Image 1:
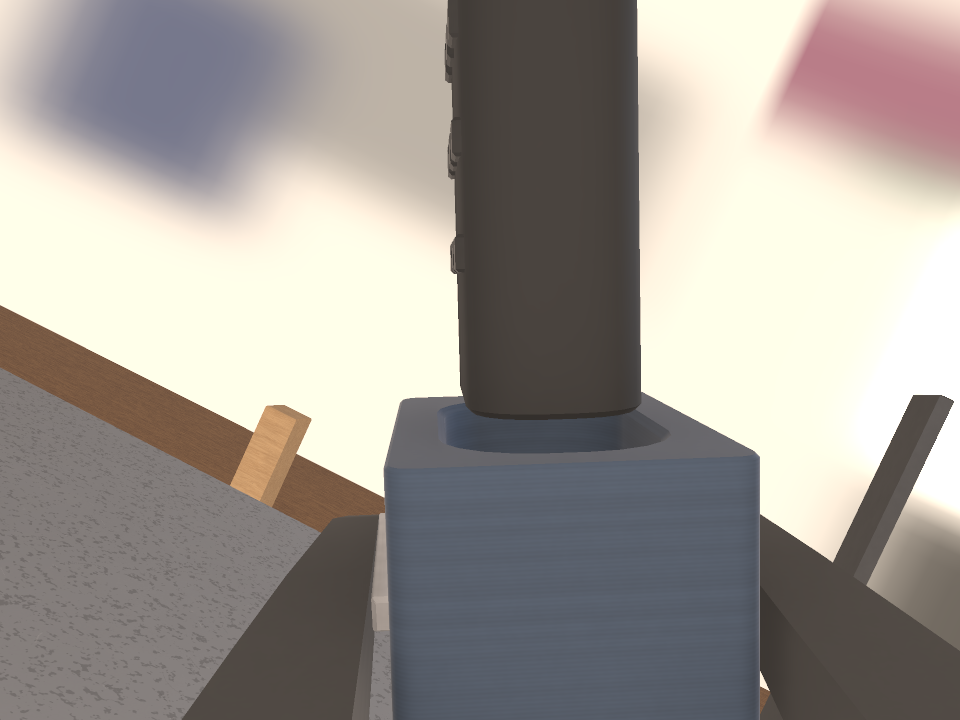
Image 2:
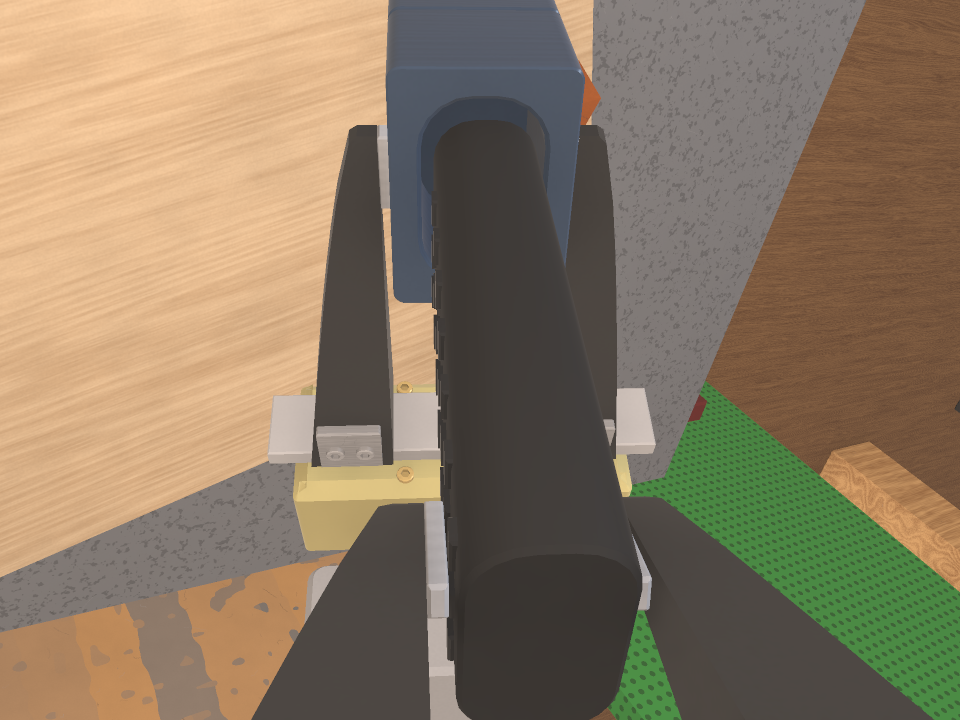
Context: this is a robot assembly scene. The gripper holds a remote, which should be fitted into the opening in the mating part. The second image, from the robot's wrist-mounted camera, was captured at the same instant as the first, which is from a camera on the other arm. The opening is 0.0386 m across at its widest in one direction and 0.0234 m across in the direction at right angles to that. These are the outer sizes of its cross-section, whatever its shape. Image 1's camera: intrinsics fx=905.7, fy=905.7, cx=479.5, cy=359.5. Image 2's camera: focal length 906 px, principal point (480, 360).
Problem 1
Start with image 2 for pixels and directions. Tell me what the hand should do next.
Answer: It's lined up and straight, so push it straight in.
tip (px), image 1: (542, 398)
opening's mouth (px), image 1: (543, 420)
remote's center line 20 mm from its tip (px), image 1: (539, 228)
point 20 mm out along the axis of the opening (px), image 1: (539, 251)
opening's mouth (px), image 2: (482, 196)
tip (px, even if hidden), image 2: (483, 203)
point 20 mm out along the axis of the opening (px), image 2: (489, 252)
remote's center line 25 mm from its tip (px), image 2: (493, 276)
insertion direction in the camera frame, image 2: [-0.07, -0.63, 0.77]
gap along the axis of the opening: 3 mm
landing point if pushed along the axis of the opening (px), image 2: (482, 196)
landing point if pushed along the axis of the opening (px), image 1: (543, 420)
